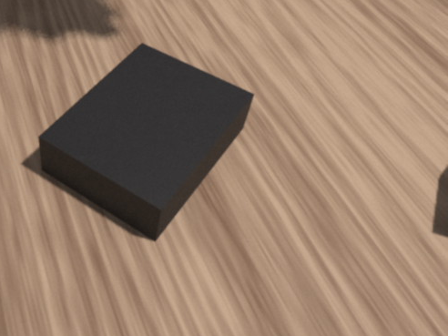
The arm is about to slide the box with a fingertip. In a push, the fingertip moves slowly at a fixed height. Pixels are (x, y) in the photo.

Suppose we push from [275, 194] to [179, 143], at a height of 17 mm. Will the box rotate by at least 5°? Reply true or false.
false
